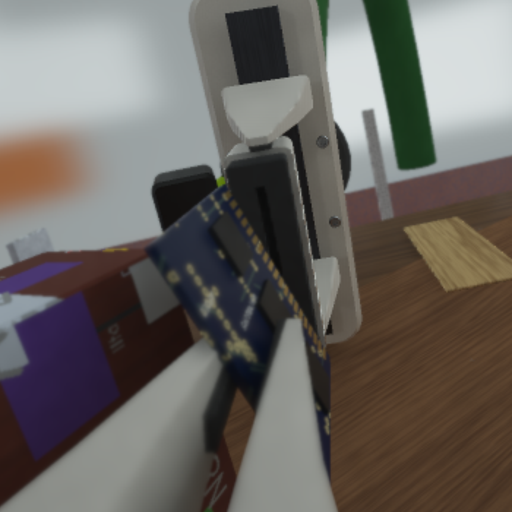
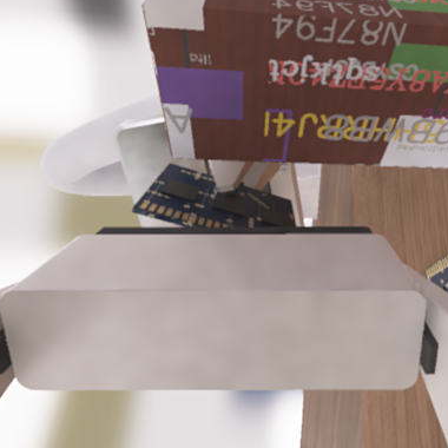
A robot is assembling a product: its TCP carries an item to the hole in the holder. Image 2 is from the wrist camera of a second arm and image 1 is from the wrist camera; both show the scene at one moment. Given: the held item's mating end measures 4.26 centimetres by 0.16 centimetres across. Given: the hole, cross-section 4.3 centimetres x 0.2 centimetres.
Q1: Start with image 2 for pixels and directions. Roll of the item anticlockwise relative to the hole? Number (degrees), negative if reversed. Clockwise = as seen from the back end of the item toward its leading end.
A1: 20
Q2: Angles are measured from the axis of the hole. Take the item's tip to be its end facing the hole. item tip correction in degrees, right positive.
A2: -5
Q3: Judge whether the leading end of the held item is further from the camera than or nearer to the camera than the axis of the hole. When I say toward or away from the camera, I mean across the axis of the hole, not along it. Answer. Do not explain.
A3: Further
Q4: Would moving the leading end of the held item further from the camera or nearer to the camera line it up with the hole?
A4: Nearer
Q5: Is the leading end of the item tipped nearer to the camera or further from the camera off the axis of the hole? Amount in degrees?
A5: Further, 3°
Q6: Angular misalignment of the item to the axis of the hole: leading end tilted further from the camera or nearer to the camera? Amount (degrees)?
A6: Further, 3°
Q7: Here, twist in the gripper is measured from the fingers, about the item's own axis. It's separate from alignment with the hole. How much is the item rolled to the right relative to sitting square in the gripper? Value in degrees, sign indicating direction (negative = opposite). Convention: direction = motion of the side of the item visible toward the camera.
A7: 29
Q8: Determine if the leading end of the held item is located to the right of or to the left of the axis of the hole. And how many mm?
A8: Left, 5.2 mm
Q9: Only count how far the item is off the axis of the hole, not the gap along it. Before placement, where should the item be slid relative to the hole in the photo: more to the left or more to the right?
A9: It should be slid more to the right.
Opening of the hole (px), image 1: x=278, y=274
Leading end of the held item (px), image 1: x=277, y=276
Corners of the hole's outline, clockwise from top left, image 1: x=255, y=188, x=264, y=187, x=297, y=350, x=289, y=351
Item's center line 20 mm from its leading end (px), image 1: x=261, y=330
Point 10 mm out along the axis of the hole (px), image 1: x=276, y=296
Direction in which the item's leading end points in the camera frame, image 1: [0.02, -0.25, 0.97]
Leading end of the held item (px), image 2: x=220, y=234
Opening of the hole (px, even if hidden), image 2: x=237, y=255
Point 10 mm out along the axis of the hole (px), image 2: x=242, y=234
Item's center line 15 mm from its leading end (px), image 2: x=226, y=207
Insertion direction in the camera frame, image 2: [0.00, 0.24, -0.97]
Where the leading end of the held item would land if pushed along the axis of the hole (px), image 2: x=209, y=261
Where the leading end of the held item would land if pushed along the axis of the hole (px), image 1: x=278, y=251
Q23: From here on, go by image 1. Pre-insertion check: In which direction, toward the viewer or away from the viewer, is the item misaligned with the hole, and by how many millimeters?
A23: Toward the viewer, 6.0 mm
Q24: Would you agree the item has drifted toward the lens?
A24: Yes
